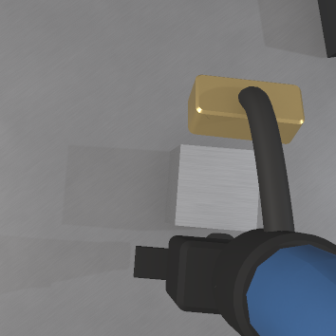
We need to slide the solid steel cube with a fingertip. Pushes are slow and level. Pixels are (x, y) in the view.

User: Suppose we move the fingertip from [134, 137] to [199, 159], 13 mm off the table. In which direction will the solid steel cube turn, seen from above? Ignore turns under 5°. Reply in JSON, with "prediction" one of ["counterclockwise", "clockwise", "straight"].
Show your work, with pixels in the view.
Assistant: In the view, it goes mostly right.
The center of mass is at [210, 188]. Projected to the push's height, it's at [205, 189].
The push's line passes above the center of mass.
Pushing right, above the center of mass, turns it clockwise.
Answer: {"prediction": "clockwise"}
